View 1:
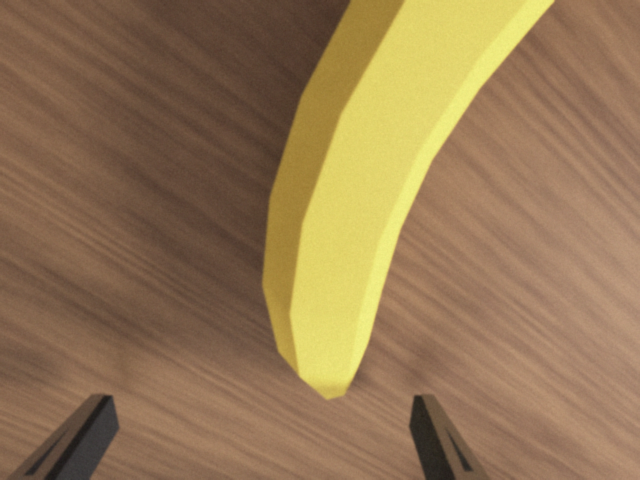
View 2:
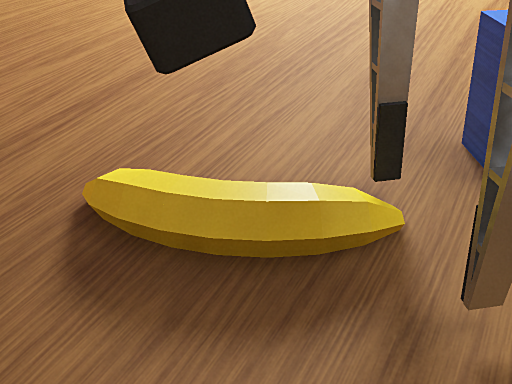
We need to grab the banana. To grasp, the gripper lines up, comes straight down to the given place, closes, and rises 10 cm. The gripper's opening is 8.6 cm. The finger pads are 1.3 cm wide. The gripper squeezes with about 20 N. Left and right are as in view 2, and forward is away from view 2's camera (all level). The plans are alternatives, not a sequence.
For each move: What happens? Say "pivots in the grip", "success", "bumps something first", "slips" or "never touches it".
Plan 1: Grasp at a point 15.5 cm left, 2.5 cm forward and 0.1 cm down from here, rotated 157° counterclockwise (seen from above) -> slips
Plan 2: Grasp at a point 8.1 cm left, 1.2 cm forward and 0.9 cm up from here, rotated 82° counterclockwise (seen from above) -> bumps something first
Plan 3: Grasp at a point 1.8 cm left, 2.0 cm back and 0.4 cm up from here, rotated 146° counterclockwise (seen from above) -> never touches it
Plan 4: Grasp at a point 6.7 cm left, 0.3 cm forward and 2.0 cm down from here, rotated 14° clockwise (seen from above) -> bumps something first
